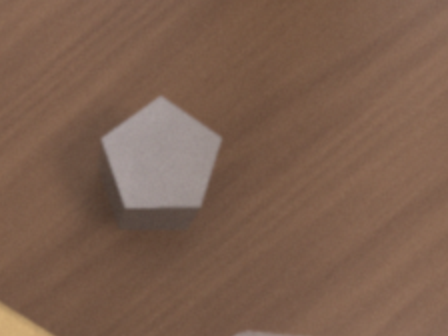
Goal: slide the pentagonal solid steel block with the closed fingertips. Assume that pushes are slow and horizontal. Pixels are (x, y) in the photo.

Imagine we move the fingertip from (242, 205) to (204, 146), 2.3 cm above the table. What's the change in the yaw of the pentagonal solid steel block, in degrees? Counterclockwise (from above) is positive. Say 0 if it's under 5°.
27
